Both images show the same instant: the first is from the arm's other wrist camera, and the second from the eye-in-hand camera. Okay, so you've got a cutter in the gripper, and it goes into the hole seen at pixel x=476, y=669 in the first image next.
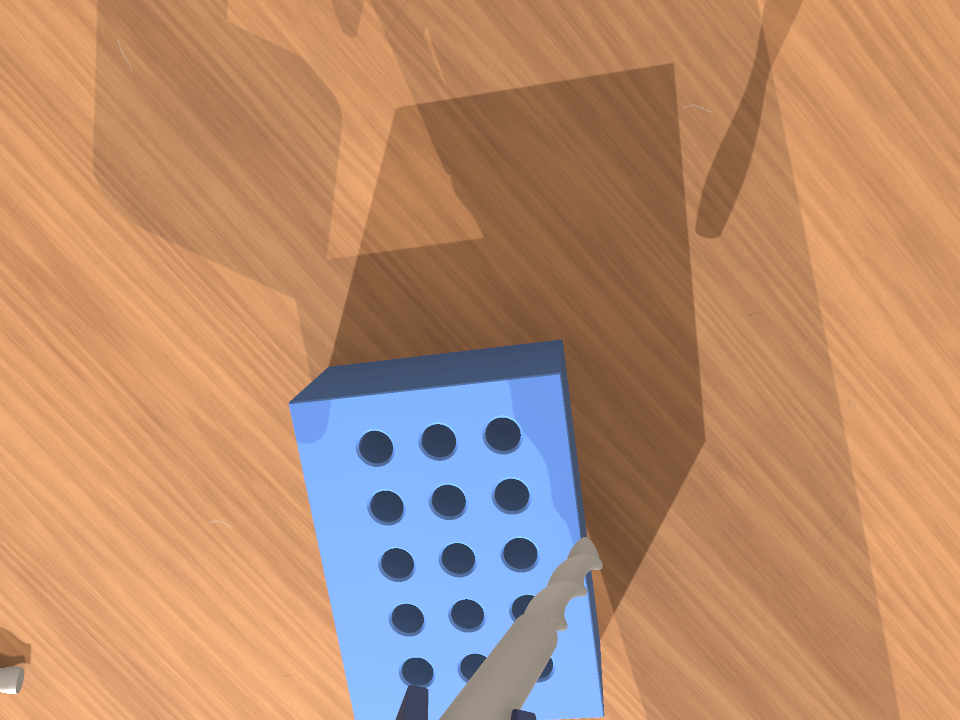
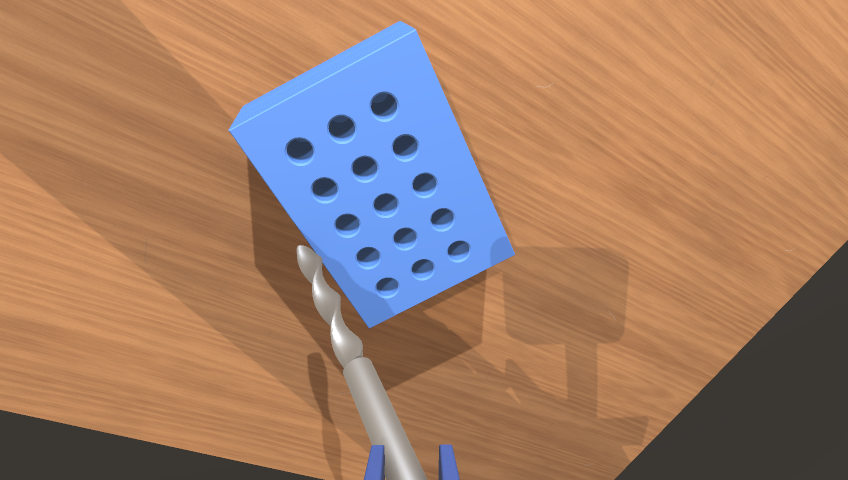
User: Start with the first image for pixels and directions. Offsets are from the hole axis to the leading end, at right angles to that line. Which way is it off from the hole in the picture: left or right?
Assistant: Right
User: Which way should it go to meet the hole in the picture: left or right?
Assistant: Left
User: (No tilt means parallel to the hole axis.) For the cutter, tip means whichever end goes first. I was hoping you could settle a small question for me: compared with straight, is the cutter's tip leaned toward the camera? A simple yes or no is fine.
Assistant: No
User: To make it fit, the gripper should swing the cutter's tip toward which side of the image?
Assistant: Left
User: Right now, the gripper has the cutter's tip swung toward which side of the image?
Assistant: Right
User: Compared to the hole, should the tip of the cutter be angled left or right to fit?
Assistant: Left.
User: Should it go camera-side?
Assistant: No.
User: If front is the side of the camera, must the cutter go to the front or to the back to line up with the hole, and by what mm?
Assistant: To the back, 35 mm.
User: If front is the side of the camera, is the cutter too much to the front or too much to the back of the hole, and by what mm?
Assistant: Too much to the front, 35 mm.
